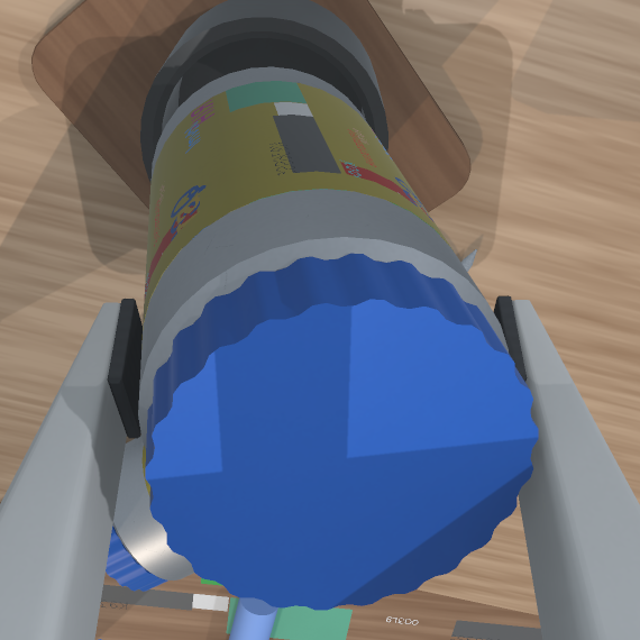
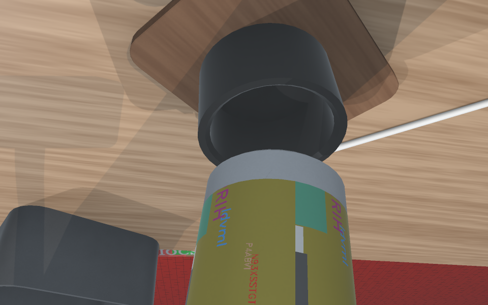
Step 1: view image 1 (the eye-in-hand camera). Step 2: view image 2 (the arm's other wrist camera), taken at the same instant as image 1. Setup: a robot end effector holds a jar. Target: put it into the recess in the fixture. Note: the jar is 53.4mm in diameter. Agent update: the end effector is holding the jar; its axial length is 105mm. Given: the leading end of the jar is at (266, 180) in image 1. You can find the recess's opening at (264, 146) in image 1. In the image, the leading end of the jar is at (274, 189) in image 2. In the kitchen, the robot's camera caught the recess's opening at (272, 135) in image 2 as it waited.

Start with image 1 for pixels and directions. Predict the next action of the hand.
Tilt the jar's tail end 8.2° left, pivoting on its leading end. Move the jar 1.7 mm left and 1.3 mm to the far side. Then guide it straight in.
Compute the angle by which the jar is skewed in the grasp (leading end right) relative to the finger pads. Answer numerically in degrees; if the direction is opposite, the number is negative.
-8.3
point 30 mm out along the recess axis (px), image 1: (257, 188)
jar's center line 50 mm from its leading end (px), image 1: (293, 277)
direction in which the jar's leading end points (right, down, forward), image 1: [-0.13, -0.50, 0.85]
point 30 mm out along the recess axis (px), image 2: (280, 193)
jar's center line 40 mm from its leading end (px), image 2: (270, 291)
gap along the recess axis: 27.2 mm
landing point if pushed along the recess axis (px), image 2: (268, 137)
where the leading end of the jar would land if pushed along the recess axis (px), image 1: (271, 143)
